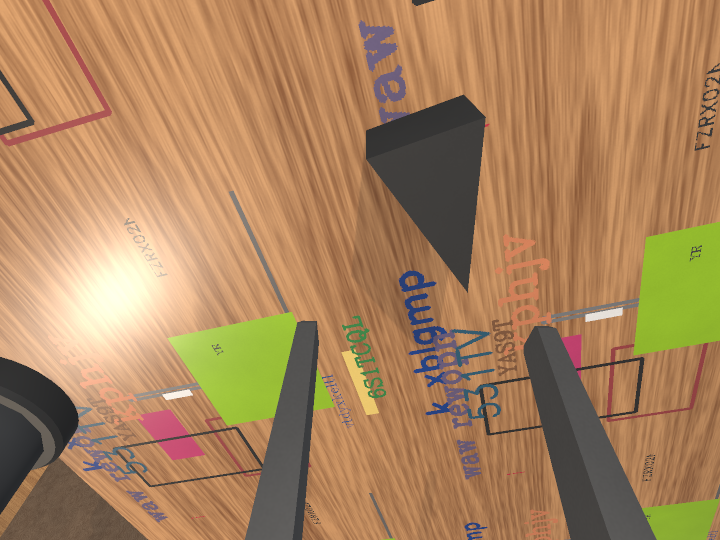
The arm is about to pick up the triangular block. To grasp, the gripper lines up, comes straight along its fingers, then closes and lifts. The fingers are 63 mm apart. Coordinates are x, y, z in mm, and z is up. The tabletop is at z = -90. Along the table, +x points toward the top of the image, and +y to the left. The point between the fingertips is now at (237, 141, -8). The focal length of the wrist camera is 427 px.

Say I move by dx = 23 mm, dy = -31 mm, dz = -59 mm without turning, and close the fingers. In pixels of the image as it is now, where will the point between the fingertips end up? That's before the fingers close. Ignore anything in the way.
(491, 185)

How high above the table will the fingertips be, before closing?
23 mm

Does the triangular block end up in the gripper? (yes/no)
no

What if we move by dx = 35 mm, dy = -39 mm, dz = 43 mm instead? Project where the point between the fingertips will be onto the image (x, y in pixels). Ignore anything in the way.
(702, 351)

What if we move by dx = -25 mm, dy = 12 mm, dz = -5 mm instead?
(379, 379)

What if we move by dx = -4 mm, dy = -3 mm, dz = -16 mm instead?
(426, 311)

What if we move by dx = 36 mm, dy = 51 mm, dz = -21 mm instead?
(252, 191)

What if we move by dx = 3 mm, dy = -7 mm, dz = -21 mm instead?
(436, 285)

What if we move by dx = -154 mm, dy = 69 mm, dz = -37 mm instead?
(272, 494)

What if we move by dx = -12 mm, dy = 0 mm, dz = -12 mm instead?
(417, 337)

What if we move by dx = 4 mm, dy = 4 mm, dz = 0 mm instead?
(411, 322)
